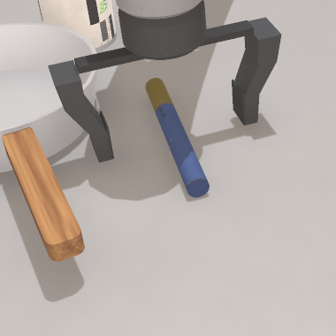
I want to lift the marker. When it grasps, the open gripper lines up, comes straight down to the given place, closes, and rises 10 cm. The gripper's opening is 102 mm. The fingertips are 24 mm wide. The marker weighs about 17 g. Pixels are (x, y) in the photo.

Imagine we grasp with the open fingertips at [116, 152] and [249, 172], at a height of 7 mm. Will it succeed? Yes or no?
Yes
